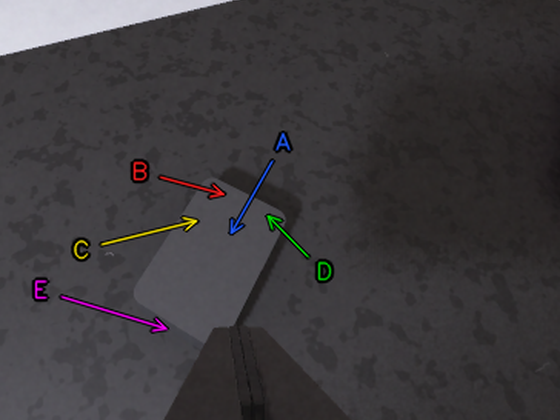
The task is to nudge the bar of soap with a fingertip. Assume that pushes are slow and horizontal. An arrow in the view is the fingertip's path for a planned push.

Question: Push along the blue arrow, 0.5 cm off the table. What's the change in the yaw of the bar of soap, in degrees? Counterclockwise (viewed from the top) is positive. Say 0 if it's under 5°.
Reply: 0
